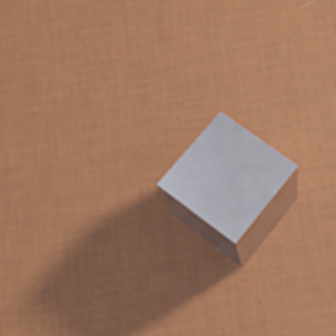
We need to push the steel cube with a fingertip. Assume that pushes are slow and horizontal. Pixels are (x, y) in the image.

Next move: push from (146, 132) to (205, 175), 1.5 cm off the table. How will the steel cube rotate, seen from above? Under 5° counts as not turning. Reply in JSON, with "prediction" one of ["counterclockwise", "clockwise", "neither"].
{"prediction": "neither"}

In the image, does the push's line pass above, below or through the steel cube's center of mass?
Through it

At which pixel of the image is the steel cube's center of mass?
(231, 191)
